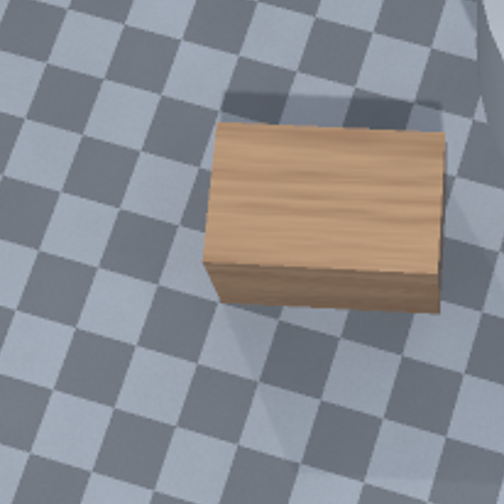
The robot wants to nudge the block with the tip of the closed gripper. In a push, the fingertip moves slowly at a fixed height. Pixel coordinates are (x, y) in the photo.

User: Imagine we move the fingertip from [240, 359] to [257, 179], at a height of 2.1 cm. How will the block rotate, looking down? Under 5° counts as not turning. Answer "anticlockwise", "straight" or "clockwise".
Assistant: clockwise
